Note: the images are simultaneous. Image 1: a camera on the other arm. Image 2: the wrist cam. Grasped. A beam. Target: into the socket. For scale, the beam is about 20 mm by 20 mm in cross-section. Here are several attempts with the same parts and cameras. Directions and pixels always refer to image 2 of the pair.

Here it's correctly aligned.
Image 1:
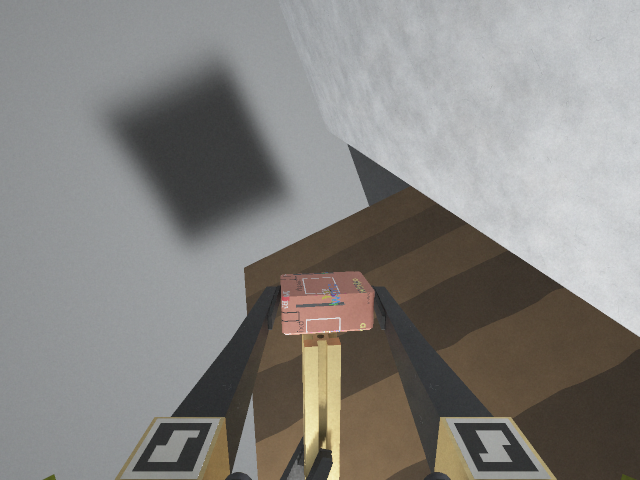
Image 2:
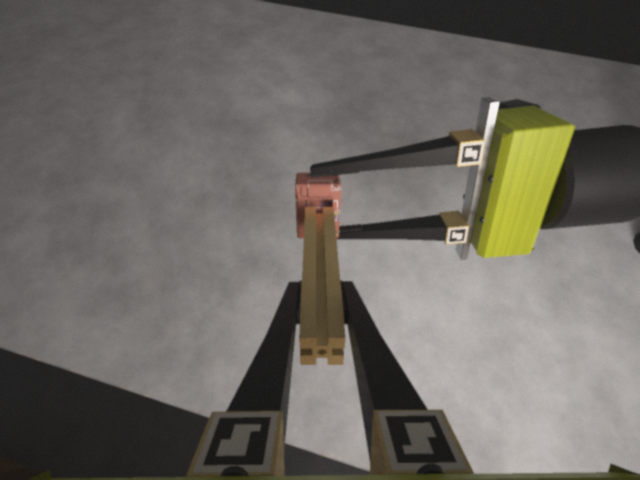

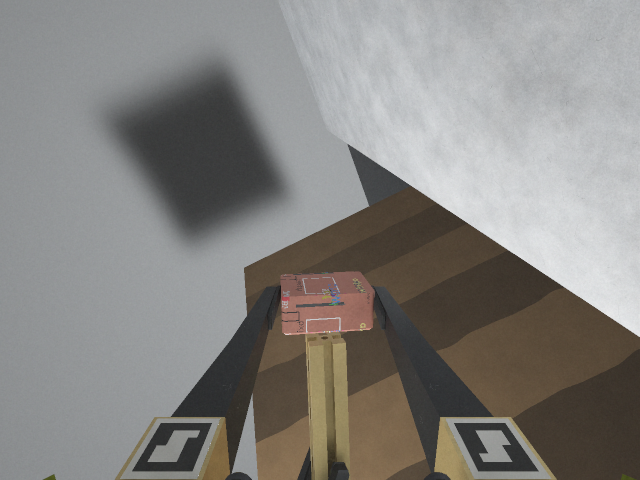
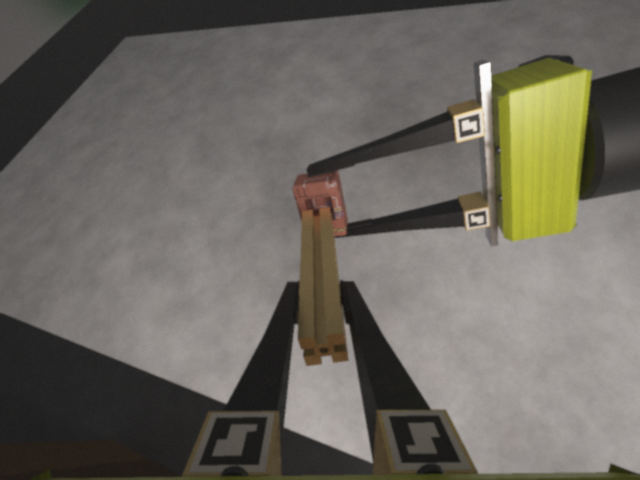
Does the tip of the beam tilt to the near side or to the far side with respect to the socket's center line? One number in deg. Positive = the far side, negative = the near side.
3
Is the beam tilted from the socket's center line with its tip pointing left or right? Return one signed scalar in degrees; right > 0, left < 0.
-9
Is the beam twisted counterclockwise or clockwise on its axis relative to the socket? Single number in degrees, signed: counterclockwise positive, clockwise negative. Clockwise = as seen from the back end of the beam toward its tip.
-2
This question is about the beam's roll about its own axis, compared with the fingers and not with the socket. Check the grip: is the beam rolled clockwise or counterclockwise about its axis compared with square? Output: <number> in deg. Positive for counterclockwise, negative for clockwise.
10
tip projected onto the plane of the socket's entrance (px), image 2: (320, 212)
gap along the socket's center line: 0.0116 m

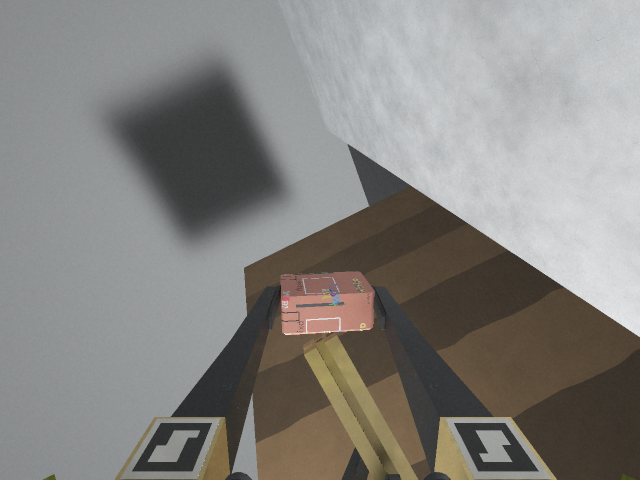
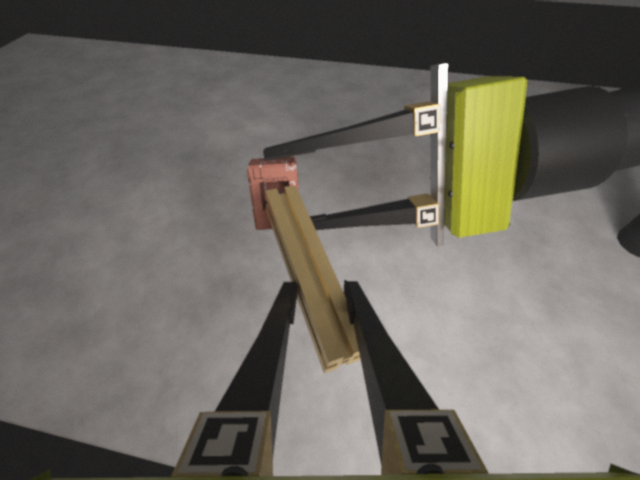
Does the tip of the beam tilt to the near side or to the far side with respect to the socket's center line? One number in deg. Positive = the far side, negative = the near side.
-25
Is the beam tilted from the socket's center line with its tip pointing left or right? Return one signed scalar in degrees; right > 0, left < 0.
-22
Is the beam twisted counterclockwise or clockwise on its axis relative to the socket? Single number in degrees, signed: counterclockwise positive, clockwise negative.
-2
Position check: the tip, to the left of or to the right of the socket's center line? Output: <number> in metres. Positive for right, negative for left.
0.0034
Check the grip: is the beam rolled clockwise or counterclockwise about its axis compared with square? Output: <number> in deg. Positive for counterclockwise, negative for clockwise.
-6
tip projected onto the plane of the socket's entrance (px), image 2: (281, 193)
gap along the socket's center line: 0.0103 m

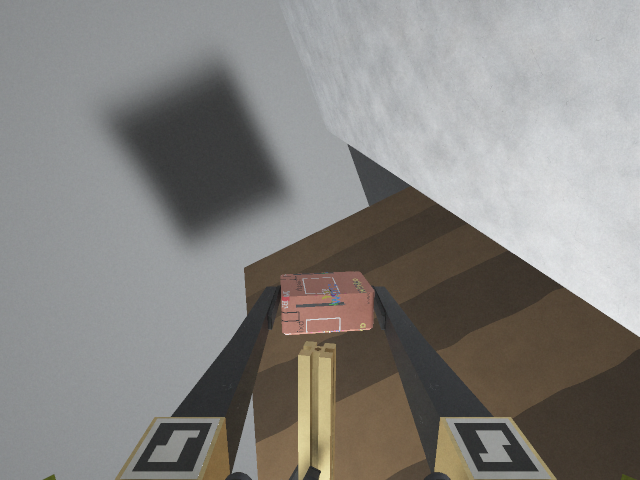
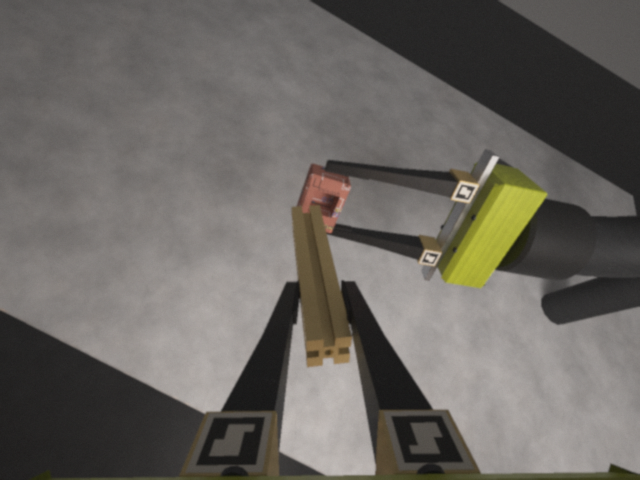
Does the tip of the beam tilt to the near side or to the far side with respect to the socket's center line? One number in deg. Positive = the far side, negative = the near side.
-1
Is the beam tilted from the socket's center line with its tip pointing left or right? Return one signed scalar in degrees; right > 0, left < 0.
-7
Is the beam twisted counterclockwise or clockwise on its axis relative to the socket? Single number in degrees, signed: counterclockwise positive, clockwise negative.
18
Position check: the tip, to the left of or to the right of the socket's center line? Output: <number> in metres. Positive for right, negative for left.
-0.0136
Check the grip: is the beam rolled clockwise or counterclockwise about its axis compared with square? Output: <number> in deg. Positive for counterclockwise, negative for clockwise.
0
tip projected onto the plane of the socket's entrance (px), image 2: (306, 199)
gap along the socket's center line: 0.0272 m

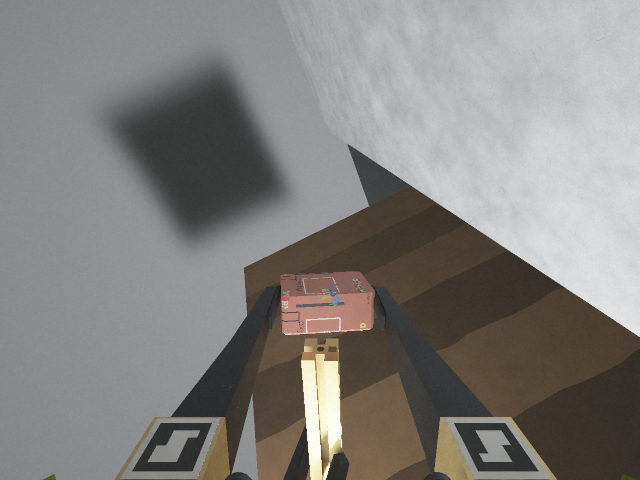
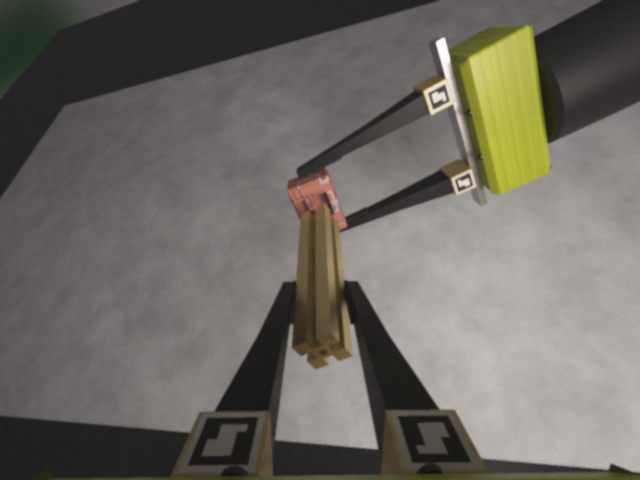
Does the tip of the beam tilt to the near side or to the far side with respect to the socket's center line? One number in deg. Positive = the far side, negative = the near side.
-4
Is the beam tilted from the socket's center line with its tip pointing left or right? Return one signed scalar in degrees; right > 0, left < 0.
4
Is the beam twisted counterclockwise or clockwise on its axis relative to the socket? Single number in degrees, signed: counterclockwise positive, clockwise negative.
11
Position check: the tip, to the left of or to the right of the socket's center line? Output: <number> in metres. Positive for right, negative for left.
-0.0002
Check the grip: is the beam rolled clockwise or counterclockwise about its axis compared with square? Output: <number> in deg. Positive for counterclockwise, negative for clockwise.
32
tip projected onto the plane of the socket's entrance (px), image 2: (318, 207)
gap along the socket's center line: 0.0183 m

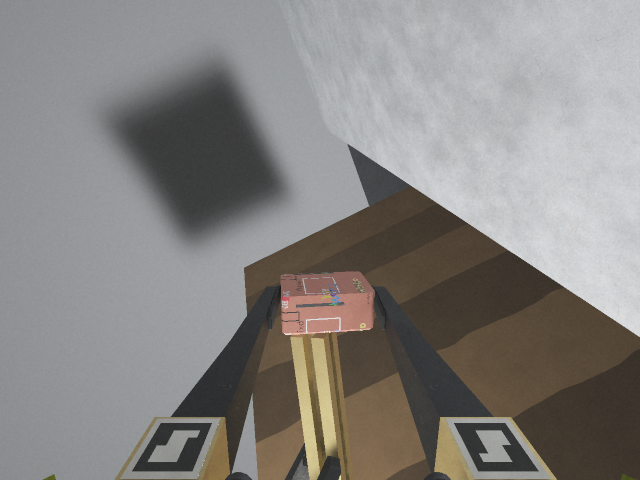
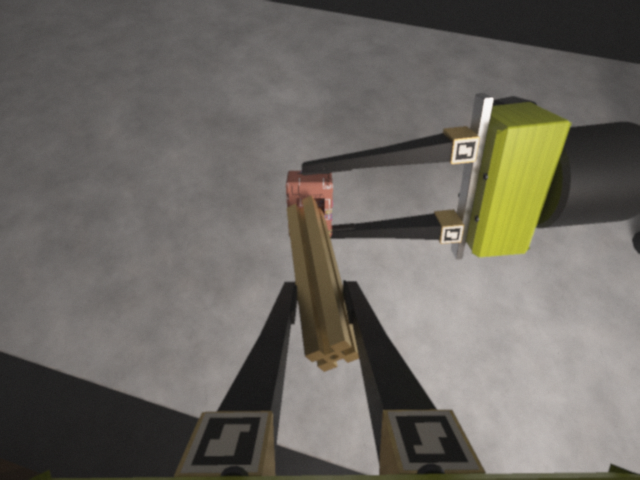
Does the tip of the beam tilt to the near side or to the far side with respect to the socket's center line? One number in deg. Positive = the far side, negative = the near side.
-6
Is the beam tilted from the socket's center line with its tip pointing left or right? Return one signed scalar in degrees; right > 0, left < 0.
-8
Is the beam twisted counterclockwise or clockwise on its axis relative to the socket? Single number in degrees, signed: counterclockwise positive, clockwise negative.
28
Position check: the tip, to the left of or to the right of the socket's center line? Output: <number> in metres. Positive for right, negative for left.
-0.0037
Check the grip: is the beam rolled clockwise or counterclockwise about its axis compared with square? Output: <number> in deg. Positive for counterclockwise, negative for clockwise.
27
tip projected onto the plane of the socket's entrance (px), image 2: (305, 205)
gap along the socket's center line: 0.0081 m
